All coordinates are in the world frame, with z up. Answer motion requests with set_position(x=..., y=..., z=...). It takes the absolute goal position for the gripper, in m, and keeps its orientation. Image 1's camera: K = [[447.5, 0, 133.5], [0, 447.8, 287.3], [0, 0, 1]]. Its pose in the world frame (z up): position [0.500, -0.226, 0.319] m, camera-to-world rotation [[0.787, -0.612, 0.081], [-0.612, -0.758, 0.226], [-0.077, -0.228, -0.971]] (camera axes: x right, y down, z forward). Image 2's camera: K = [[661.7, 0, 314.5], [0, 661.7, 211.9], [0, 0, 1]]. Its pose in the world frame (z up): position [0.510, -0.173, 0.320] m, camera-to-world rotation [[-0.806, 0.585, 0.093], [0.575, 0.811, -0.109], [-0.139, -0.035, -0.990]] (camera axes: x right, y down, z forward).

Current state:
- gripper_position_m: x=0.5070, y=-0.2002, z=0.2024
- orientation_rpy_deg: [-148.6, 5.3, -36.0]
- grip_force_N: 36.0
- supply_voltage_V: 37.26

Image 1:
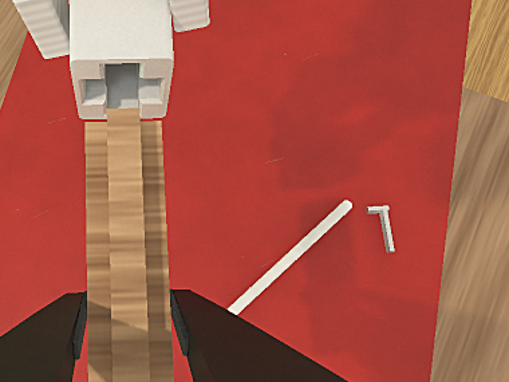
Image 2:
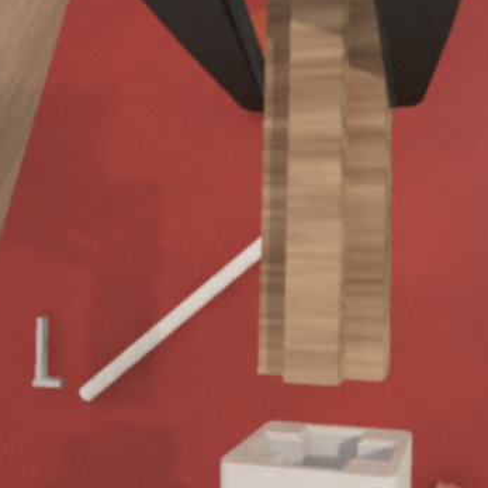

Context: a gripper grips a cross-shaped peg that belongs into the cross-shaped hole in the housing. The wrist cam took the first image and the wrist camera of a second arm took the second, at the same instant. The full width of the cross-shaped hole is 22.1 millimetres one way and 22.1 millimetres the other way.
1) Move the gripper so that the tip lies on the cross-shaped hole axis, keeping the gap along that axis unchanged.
set_position(x=0.5070, y=-0.2002, z=0.2024)
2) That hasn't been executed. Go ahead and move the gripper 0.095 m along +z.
set_position(x=0.5070, y=-0.2002, z=0.2974)
